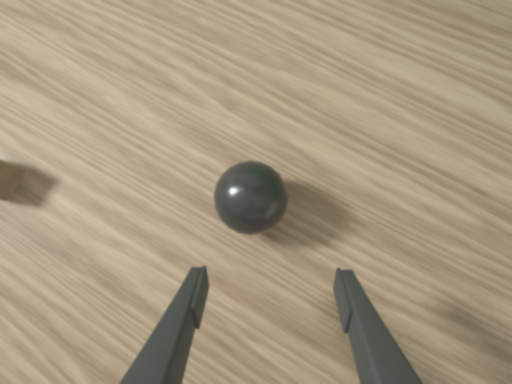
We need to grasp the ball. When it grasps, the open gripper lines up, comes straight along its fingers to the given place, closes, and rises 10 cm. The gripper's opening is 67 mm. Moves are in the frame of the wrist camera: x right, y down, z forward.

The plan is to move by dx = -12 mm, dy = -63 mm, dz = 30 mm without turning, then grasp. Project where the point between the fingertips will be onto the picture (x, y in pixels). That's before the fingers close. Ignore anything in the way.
(249, 164)

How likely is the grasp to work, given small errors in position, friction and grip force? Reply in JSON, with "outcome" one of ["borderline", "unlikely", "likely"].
{"outcome": "unlikely"}

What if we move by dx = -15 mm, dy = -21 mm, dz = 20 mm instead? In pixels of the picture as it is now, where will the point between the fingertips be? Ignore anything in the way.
(243, 231)

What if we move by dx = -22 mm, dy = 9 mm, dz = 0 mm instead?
(229, 293)
